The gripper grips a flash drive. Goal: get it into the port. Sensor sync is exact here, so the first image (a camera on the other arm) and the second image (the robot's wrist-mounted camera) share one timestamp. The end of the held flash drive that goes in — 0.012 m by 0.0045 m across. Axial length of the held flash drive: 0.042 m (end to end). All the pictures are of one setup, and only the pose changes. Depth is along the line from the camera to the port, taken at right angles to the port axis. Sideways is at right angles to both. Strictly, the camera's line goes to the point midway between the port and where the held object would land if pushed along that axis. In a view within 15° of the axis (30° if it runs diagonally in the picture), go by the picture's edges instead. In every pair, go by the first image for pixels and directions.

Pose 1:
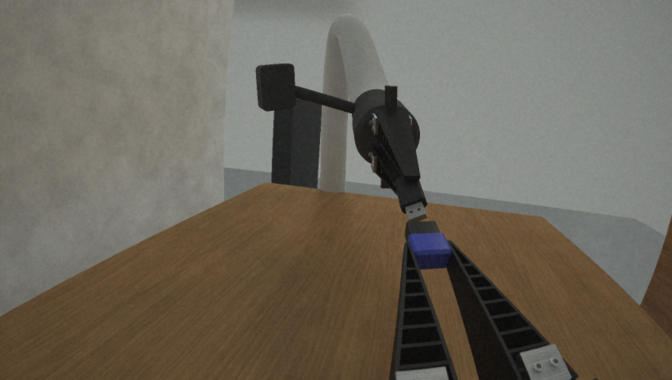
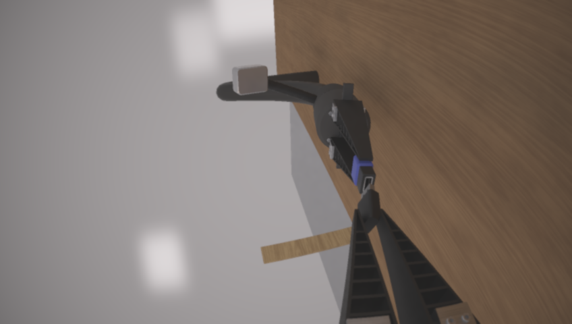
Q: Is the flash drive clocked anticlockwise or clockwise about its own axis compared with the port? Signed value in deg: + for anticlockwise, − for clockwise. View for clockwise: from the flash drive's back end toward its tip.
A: -24.2
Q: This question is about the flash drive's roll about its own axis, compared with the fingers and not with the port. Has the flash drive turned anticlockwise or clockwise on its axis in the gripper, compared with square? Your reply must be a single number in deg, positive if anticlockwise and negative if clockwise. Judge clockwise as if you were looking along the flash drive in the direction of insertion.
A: -24.3
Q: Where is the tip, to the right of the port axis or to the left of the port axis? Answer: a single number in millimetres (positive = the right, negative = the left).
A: 0.9
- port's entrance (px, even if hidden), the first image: [419, 228]
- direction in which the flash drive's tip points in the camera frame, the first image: [0.01, 0.64, -0.77]

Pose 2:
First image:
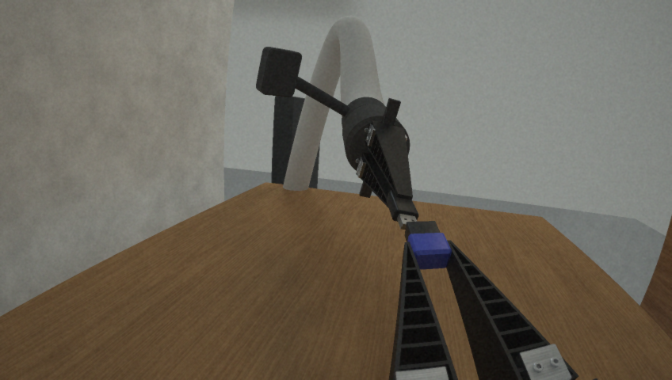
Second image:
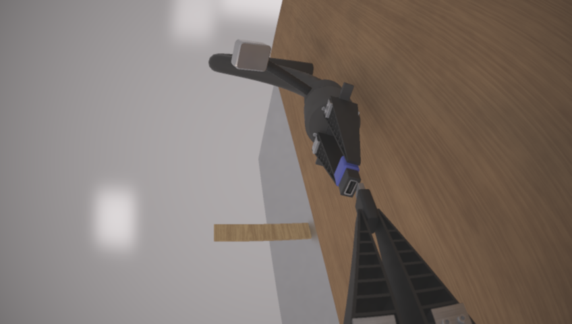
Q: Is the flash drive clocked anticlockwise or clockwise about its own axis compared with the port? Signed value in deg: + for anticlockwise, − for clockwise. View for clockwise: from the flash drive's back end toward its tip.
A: 14.6
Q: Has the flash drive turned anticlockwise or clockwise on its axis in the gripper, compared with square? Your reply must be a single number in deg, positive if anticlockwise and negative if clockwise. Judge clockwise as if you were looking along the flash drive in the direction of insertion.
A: 0.0
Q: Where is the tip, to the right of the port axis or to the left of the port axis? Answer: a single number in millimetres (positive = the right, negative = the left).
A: -5.6
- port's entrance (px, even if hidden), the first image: [419, 228]
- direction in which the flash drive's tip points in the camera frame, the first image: [0.04, 0.48, -0.88]

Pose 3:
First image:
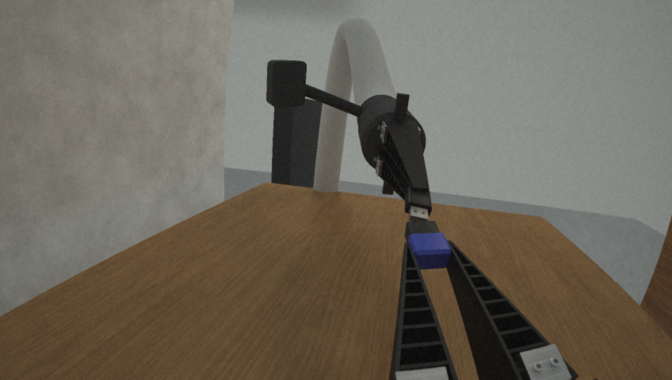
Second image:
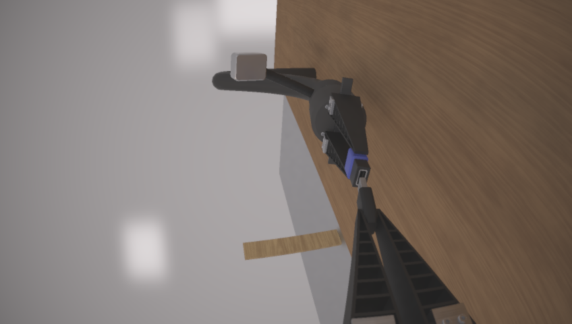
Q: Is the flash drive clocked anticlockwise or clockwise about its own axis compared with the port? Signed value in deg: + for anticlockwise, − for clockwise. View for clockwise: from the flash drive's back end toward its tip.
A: 8.5
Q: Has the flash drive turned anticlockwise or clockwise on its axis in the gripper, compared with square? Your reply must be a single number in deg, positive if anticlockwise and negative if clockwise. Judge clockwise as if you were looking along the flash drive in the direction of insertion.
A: 3.3
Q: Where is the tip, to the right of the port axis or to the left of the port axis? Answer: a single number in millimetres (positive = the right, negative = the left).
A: 1.2
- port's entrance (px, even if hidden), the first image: [419, 228]
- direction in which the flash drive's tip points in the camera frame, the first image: [-0.21, 0.47, -0.86]

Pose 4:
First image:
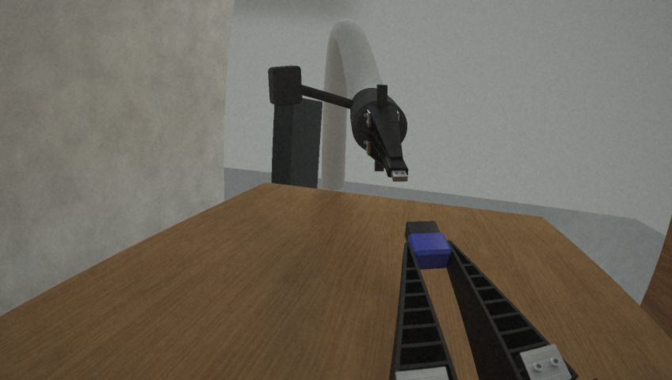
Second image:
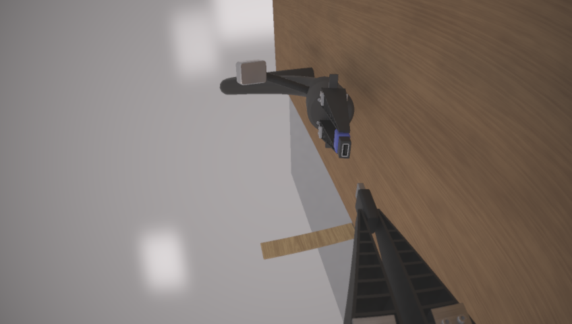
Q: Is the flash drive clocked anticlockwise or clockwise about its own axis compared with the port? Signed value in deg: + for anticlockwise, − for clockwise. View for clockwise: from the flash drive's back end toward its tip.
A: 0.0
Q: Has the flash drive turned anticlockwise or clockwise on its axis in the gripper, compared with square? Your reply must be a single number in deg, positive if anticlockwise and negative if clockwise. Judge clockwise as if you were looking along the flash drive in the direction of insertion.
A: 0.0
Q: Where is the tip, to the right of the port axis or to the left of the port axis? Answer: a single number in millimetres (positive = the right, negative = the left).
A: 0.0
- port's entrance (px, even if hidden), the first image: [419, 228]
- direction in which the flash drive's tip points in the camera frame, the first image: [0.00, 0.47, -0.88]

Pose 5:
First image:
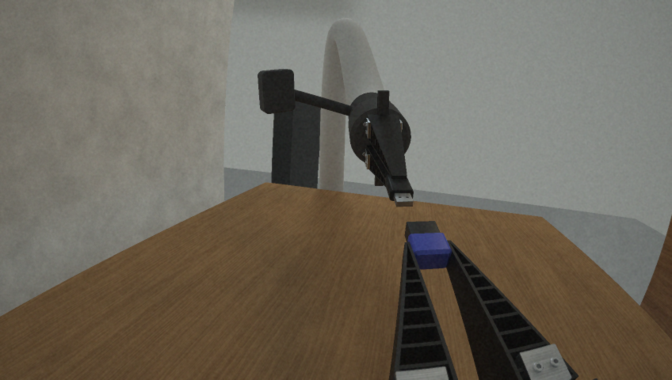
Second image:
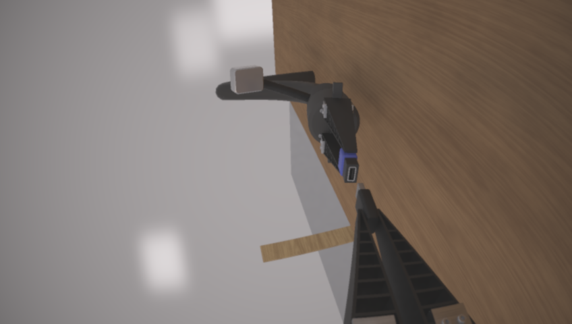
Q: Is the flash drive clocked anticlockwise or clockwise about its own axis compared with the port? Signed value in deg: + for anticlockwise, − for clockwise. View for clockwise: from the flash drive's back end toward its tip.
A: 0.0
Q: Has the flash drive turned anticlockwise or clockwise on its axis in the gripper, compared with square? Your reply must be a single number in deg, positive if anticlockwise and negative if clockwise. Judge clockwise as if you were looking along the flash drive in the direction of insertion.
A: 0.0
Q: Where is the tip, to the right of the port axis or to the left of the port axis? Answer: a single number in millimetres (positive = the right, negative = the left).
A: -3.7
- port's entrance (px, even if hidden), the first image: [419, 228]
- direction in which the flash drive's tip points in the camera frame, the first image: [0.00, 0.48, -0.88]
